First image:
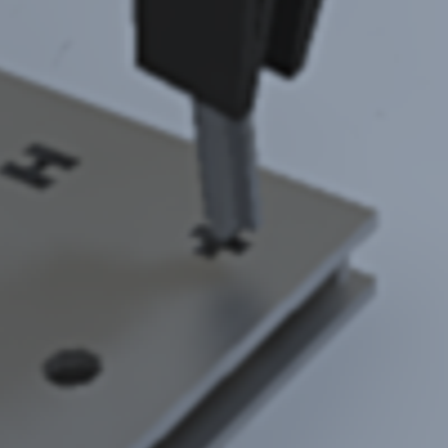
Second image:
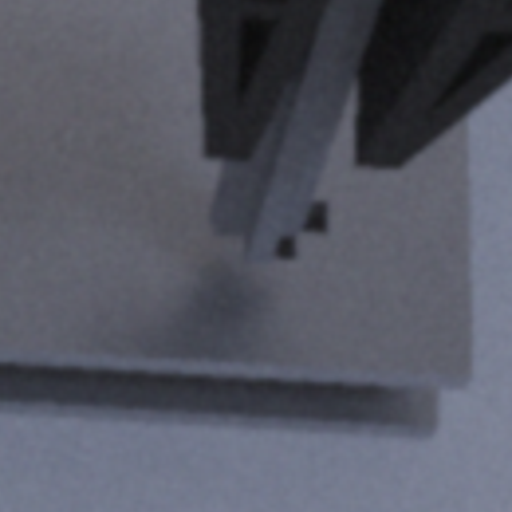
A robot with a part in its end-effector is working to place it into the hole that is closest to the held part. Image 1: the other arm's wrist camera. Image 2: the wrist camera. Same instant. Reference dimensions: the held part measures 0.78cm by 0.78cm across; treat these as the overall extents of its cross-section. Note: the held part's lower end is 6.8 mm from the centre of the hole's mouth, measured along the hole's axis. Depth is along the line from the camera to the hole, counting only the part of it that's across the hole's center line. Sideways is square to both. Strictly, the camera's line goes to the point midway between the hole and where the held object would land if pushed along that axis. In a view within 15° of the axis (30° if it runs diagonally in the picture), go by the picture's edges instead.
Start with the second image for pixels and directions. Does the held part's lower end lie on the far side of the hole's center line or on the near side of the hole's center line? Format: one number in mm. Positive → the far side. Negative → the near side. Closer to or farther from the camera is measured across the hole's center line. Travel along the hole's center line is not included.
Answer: -6

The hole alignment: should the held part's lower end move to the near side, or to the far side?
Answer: Far side

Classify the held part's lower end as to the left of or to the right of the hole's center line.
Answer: Left

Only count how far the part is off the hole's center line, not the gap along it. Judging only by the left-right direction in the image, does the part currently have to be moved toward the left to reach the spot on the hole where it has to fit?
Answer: No

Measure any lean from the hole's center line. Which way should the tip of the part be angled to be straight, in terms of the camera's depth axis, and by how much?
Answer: Away from the camera, 4°

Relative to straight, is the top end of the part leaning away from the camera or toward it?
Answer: It leans 4 degrees away from the camera.

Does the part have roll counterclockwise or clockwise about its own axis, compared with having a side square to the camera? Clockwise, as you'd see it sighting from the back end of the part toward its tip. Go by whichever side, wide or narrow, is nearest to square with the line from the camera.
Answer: Counterclockwise
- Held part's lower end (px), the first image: [234, 222]
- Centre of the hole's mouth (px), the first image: [219, 238]
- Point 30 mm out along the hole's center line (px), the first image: [212, 52]
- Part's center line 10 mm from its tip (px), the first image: [227, 159]
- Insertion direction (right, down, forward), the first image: [-0.01, 0.82, 0.58]
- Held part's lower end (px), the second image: [254, 224]
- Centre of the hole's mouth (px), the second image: [278, 213]
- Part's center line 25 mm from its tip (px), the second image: [309, 49]
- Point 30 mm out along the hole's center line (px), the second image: [348, 28]
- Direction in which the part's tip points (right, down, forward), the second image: [0.02, 0.37, 0.93]
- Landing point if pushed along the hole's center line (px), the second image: [241, 260]
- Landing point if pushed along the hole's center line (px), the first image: [235, 262]
